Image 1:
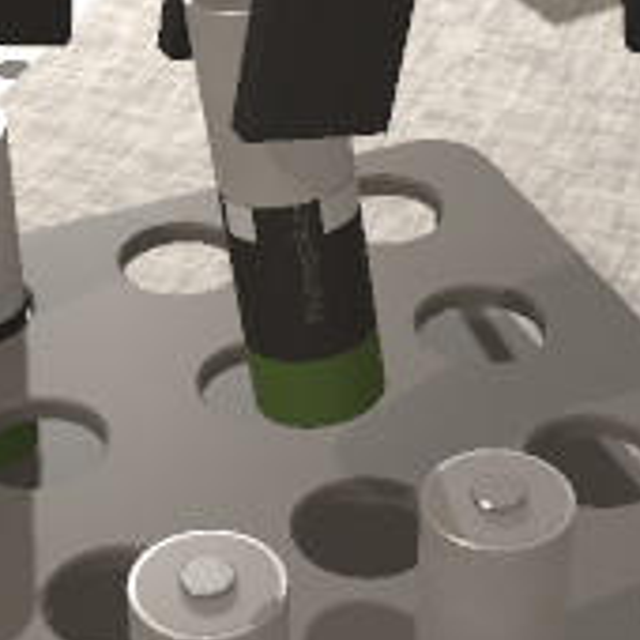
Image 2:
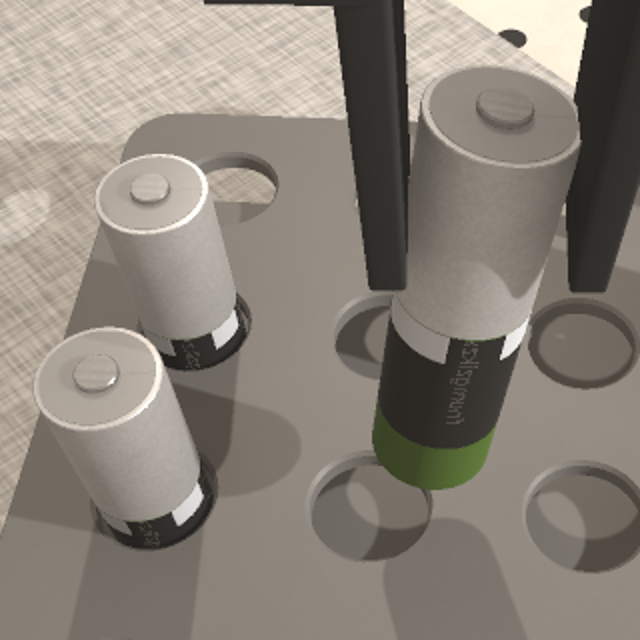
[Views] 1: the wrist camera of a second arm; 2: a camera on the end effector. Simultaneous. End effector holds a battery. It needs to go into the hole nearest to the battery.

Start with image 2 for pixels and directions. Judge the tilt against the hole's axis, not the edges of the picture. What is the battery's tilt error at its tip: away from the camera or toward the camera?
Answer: The tip is off by 4° toward the camera.
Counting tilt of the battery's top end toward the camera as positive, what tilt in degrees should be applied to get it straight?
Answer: 4°
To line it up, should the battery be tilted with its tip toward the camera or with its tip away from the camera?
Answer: Tilt it 4° with its tip away from the camera.
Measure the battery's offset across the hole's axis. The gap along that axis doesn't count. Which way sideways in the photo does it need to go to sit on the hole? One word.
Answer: left
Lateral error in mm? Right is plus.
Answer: 12.2 mm
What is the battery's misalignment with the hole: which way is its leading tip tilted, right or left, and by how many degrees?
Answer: Left, 8 degrees
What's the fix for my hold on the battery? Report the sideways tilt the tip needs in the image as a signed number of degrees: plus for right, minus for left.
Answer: 8°
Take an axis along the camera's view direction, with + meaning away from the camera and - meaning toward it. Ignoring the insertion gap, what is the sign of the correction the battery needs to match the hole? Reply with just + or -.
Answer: -
